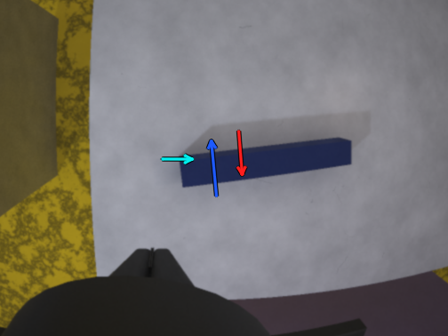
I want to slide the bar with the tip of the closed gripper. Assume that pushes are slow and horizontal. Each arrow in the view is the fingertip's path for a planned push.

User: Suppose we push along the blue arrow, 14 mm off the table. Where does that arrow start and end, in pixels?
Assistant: From [216, 195] to [211, 140]

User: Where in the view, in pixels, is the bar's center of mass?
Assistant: [269, 160]

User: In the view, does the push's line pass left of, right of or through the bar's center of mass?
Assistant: Left of it

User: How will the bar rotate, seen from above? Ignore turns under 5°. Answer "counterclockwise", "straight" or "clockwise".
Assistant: clockwise
